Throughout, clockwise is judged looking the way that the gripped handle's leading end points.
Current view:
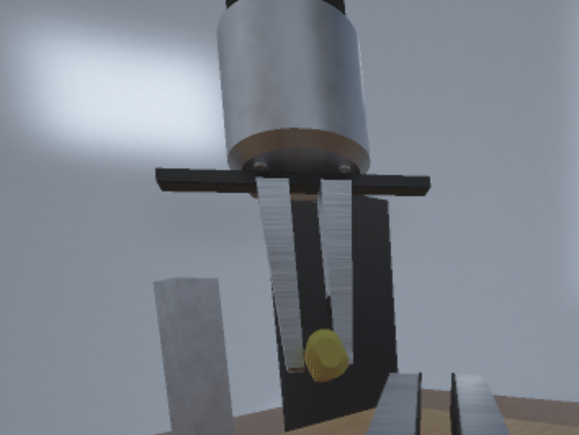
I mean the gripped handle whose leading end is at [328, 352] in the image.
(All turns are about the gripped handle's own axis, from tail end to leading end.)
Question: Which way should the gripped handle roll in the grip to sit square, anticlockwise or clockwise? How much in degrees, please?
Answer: anticlockwise, 19 degrees

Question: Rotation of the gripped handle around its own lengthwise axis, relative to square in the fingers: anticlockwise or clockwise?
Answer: clockwise
